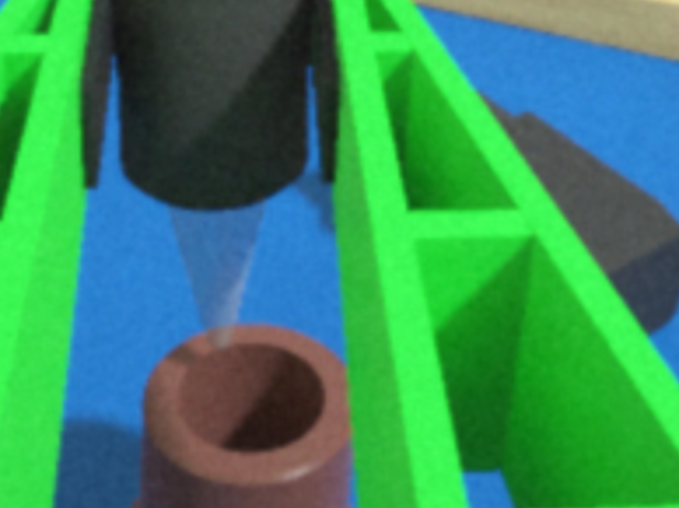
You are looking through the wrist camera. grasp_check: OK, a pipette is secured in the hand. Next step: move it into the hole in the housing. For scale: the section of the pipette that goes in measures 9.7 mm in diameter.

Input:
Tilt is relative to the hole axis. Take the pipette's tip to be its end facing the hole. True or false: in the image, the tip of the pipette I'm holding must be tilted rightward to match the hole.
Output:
False
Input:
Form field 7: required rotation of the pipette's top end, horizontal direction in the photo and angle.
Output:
Right, 3.5°
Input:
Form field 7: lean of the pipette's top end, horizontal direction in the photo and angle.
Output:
Left, 3.5°
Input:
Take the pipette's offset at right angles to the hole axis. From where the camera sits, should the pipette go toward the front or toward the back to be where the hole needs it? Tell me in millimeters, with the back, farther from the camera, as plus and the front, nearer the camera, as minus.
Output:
-3 mm
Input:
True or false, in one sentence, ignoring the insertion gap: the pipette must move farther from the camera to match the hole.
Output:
False, it must not move farther from the camera.
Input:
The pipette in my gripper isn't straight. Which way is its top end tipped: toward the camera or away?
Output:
Away from the camera.
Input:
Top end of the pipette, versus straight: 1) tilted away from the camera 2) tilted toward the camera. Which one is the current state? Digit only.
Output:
1
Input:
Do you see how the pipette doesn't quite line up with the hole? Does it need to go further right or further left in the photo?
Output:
It needs to go further right.
